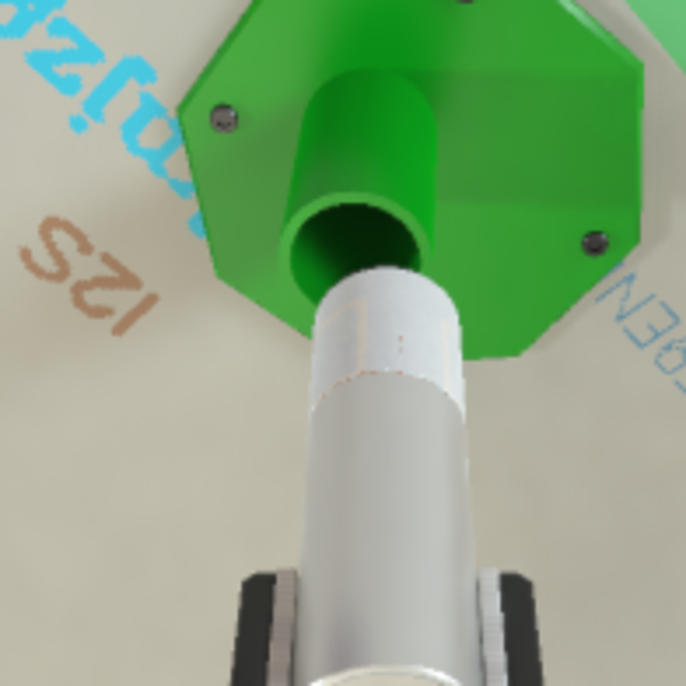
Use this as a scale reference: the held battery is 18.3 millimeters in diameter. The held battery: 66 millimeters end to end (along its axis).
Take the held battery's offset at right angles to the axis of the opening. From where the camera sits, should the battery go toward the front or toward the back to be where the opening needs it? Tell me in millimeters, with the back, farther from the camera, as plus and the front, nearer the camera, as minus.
+7.8 mm

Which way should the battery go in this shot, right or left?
It should go left.

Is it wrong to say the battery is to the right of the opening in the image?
No

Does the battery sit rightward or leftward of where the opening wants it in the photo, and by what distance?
Rightward, 5.0 mm

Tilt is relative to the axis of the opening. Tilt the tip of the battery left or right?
Right

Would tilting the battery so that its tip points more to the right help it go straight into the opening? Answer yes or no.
yes

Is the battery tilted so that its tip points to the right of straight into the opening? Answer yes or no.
no
